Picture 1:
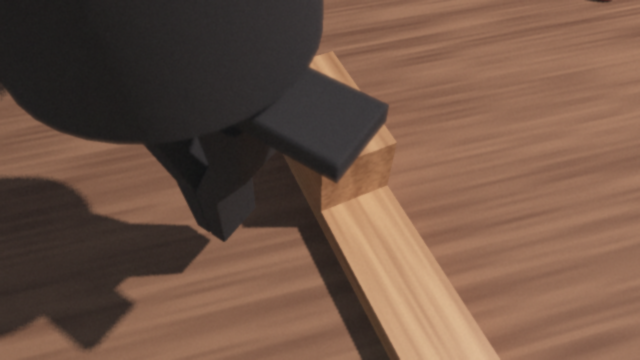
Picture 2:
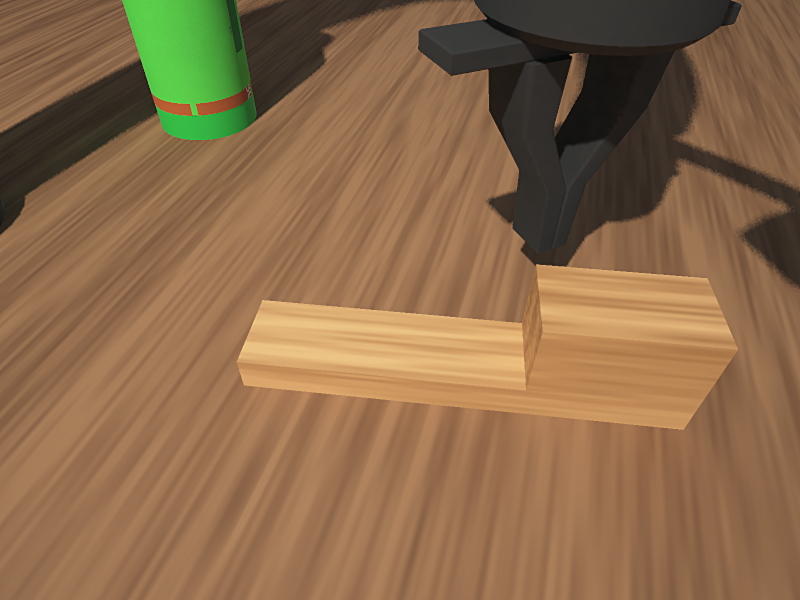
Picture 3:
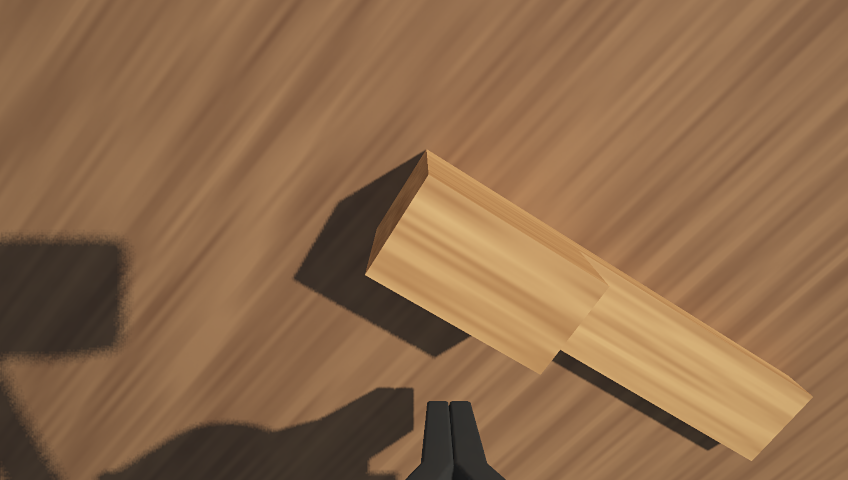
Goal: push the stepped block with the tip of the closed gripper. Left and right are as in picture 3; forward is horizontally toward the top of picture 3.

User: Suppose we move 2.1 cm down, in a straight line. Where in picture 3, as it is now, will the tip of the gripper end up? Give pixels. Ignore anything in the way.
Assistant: [445, 388]

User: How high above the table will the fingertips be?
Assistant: 0.6 cm

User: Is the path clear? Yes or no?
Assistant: Yes
